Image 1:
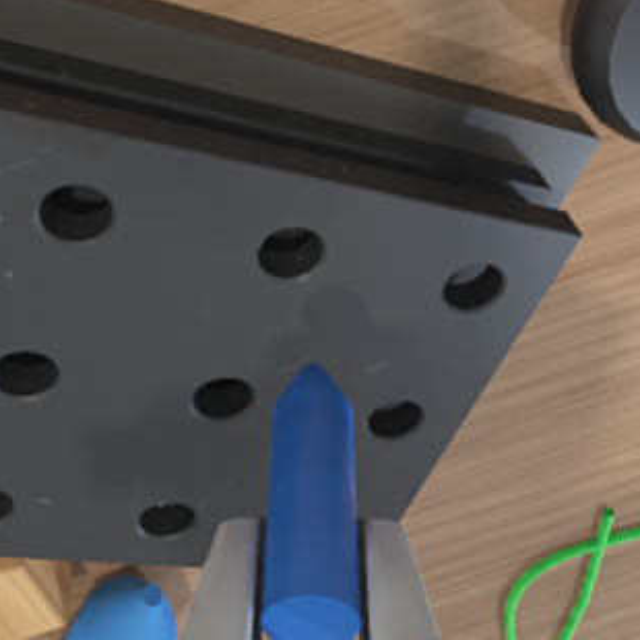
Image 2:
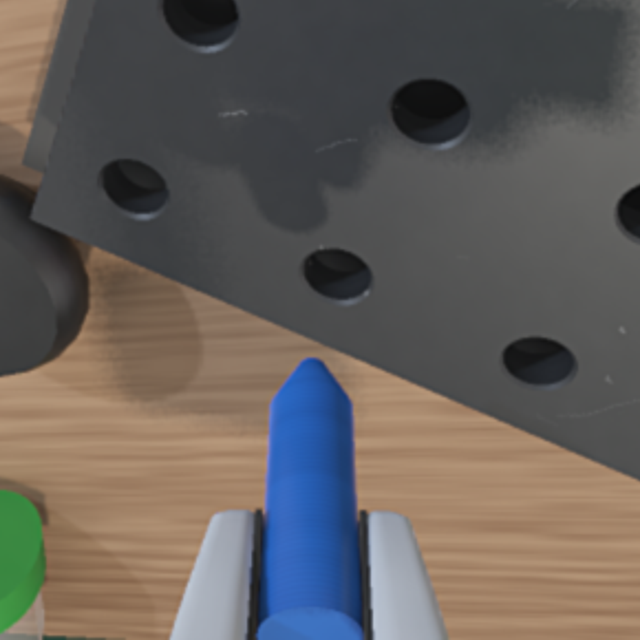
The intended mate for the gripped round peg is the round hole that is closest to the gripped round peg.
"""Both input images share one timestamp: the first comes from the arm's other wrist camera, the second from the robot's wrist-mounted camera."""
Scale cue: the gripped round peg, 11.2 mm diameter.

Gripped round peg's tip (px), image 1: [312, 372]
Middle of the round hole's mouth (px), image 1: [290, 255]
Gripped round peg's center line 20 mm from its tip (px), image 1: [311, 505]
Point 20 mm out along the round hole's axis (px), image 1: [309, 350]
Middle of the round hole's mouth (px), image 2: [336, 277]
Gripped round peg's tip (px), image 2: [312, 366]
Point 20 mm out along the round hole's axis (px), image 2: [315, 380]
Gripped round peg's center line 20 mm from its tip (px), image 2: [311, 509]
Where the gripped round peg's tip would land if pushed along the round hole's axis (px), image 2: [334, 260]
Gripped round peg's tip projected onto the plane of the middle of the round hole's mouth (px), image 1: [293, 271]
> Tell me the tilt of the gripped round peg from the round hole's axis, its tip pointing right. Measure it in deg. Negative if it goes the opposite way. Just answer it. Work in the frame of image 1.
9.6
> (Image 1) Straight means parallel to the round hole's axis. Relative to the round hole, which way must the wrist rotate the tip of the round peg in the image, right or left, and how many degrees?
Left, 9.6 degrees
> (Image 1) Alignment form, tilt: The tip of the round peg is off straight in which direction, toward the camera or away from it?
The tip is off straight by 1.7° away from the camera.
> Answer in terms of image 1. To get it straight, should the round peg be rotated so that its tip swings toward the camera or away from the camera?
Toward the camera
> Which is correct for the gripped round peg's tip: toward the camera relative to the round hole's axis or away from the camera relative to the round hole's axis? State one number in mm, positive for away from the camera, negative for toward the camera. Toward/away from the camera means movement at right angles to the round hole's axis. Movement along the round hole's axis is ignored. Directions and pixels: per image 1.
3.8
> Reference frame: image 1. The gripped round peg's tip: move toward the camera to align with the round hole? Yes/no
Yes
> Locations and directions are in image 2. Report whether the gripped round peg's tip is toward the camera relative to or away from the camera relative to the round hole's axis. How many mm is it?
3.6 mm toward
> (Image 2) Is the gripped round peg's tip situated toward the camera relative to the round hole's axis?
Yes
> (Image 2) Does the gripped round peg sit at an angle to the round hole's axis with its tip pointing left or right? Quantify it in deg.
9.7° left
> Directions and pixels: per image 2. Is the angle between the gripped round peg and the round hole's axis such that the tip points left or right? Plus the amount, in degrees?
9.7° left
